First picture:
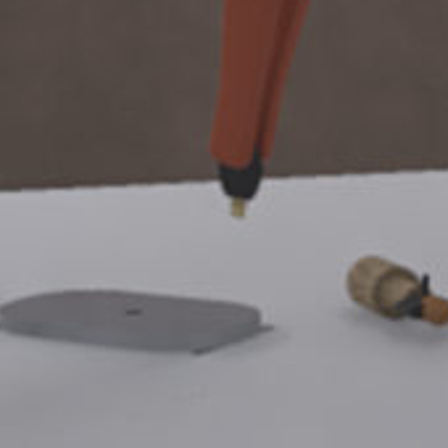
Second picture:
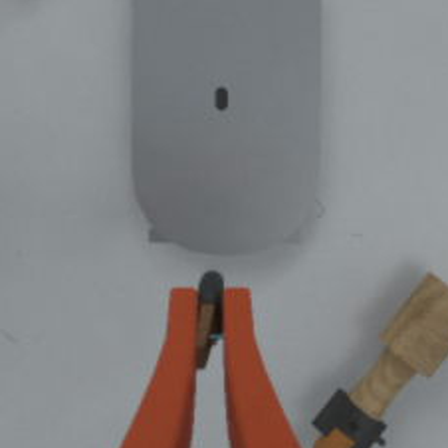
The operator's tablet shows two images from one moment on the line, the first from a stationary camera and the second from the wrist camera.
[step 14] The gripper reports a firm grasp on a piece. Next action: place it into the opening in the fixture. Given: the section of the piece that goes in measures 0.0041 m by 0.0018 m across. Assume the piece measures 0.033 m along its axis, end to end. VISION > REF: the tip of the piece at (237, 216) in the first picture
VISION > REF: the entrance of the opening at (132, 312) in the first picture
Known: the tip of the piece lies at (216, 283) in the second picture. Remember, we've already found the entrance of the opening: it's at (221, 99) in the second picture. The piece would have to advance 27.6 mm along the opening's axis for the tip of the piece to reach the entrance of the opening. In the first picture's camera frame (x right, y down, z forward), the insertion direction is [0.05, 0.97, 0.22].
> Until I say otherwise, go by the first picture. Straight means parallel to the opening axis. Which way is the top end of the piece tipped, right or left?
It's tipped right.
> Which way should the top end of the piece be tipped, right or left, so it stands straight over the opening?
It should be tipped left.
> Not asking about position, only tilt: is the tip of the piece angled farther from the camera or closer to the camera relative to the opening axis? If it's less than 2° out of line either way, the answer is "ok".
farther
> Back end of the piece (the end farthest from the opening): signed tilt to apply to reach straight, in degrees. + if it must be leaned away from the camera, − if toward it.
8.6°
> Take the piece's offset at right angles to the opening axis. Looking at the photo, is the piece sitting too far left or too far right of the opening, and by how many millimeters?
Too far right, 28 mm
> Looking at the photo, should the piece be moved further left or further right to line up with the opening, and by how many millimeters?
Further left, 28 mm
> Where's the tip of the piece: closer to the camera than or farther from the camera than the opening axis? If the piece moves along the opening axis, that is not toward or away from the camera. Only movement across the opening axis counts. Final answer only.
closer
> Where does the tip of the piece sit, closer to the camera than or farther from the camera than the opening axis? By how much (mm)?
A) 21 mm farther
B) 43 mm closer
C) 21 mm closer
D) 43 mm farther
C
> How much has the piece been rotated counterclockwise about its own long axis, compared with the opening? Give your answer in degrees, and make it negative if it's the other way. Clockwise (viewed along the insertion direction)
0.2
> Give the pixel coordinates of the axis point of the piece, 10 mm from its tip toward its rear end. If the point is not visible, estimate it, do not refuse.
(239, 178)
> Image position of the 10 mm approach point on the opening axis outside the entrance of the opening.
(130, 274)
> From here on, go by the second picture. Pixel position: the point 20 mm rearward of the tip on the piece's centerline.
(207, 324)
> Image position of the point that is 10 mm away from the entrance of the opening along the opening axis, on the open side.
(222, 99)
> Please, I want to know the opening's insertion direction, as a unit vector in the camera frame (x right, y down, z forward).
[0.00, -0.05, 1.00]
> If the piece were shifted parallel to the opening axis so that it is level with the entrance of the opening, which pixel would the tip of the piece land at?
(215, 258)
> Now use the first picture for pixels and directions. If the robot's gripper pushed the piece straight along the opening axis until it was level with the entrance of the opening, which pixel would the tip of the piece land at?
(241, 325)
